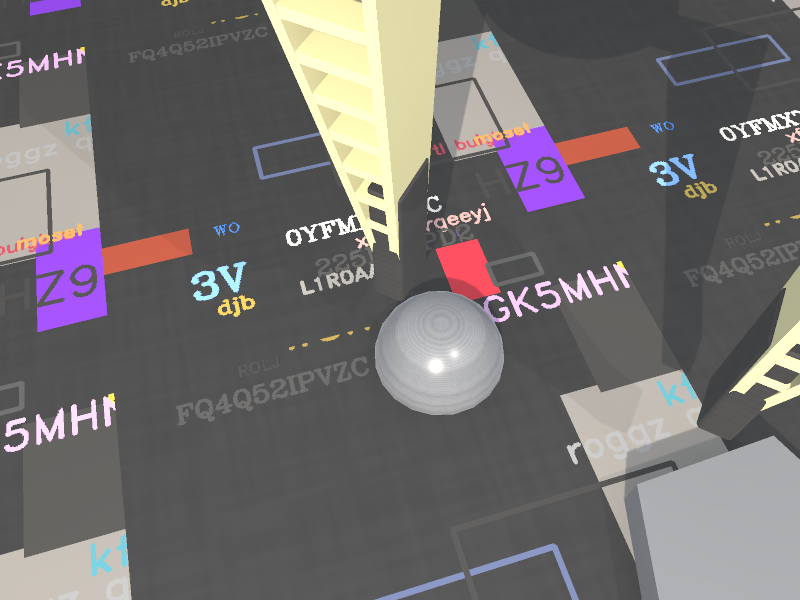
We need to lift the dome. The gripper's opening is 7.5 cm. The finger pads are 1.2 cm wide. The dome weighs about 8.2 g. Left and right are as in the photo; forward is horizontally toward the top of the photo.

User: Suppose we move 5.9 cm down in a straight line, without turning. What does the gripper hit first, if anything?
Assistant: The dome
